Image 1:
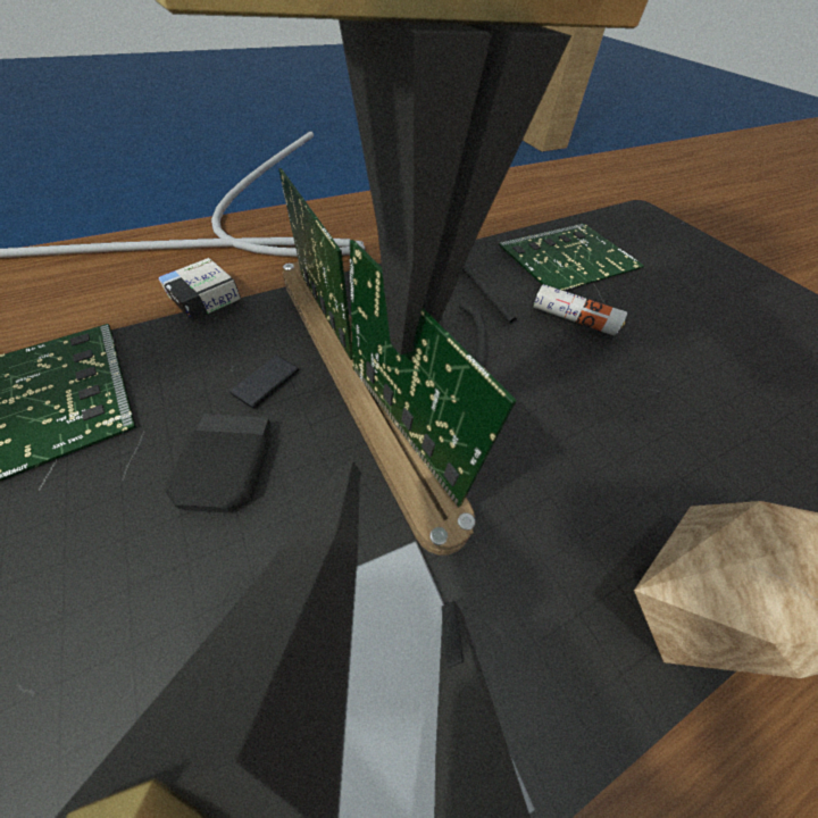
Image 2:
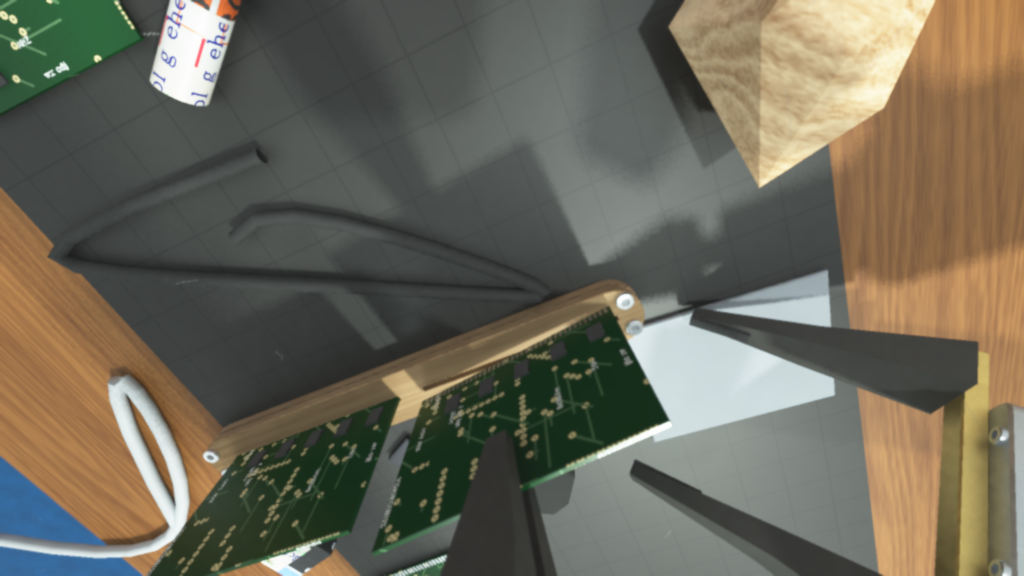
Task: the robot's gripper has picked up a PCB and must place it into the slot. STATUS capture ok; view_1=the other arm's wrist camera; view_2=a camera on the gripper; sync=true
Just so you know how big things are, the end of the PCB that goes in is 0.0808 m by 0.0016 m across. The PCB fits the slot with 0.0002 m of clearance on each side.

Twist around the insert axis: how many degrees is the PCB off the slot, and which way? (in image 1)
7°, counterclockwise
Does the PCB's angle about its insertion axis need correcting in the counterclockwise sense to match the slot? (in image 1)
No.
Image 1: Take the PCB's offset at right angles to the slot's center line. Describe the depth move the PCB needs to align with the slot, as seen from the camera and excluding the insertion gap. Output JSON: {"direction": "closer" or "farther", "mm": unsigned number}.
{"direction": "closer", "mm": 1.6}
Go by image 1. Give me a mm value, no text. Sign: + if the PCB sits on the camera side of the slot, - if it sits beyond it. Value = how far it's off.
-1.6
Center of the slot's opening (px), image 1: x=397, y=437
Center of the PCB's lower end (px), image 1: x=400, y=430
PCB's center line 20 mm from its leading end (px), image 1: x=405, y=400
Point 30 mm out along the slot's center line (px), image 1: x=399, y=392
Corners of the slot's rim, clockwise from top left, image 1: x=360, y=376, x=364, y=375, x=446, y=515, x=441, y=517
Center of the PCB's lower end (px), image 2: x=512, y=356
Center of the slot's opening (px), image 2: x=516, y=355
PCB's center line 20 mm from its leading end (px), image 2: x=512, y=387
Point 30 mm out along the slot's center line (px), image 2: x=517, y=407
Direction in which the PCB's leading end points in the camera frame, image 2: [0.01, -0.36, 0.93]
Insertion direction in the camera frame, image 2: [0.00, -0.42, 0.91]
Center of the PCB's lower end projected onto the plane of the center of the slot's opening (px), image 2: x=512, y=352
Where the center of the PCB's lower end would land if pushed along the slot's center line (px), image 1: x=400, y=434
